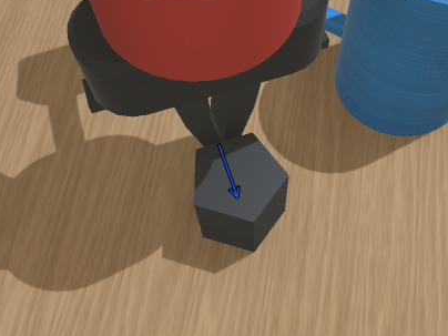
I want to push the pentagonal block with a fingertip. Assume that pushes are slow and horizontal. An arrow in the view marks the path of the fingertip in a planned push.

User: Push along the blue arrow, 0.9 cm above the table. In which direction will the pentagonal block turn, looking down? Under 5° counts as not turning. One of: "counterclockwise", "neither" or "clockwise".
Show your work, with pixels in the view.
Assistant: The push goes from [219, 144] to [237, 196].
In the view, it goes mostly down.
The center of mass is at [238, 195]. Projected to the push's height, it's at [239, 205].
The push's line passes through the center of mass.
Pushing down, through the center of mass, slides it with almost no turn.
Answer: neither
